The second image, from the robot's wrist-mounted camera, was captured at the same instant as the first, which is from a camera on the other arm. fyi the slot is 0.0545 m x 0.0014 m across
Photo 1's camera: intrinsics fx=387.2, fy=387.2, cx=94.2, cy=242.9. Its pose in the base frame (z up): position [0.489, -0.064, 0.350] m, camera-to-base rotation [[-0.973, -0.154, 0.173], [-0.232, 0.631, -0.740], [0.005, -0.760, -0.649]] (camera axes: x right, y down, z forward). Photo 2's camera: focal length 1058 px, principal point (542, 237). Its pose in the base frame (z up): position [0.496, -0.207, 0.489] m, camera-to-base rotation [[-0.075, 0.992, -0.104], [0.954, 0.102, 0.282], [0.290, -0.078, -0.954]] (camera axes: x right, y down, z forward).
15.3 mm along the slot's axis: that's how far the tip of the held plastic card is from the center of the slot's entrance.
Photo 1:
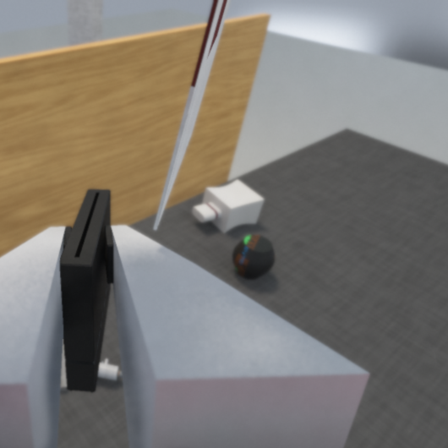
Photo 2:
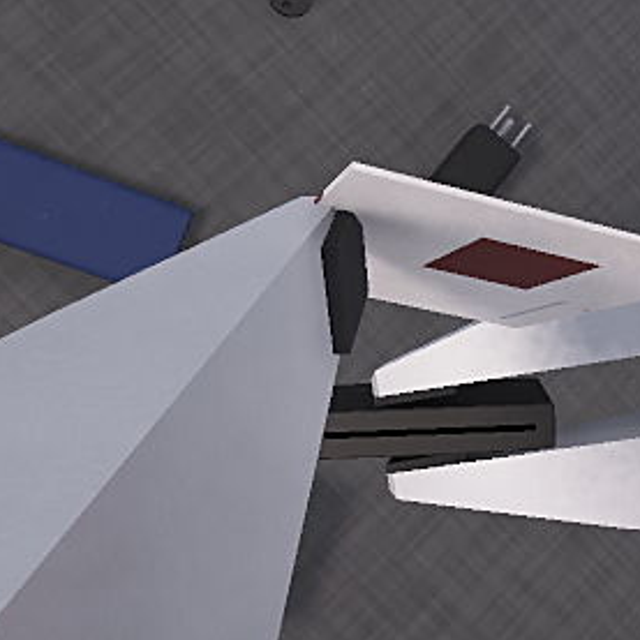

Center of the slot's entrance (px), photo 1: (89, 218)
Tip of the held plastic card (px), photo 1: (174, 176)
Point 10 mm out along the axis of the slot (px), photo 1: (88, 191)
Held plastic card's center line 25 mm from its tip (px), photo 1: (195, 103)
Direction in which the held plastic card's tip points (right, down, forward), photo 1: [-0.07, 0.68, 0.73]
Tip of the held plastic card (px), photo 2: (388, 299)
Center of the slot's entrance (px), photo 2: (404, 432)
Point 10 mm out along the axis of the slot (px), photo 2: (401, 440)
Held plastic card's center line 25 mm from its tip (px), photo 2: (425, 283)
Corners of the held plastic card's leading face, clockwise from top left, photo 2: (255, 268), (510, 323), (510, 327), (254, 273)
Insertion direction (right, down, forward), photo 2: [-0.07, 0.02, 1.00]
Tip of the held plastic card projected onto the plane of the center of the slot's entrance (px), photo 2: (393, 296)
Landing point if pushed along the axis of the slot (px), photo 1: (171, 219)
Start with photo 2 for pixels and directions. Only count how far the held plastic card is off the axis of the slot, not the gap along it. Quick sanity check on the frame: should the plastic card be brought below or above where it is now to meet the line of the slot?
Below
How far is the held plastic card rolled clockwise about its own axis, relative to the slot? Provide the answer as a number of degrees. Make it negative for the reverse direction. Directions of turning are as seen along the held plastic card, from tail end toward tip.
13
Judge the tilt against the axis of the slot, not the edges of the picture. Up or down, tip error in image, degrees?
Down 8°
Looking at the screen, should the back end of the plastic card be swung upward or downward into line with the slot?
downward
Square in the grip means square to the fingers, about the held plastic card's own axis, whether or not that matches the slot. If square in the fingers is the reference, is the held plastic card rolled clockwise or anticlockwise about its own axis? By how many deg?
11 deg clockwise
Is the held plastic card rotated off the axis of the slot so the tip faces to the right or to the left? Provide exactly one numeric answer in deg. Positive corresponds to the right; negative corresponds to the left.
-19
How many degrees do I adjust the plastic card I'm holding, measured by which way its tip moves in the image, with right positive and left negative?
19°
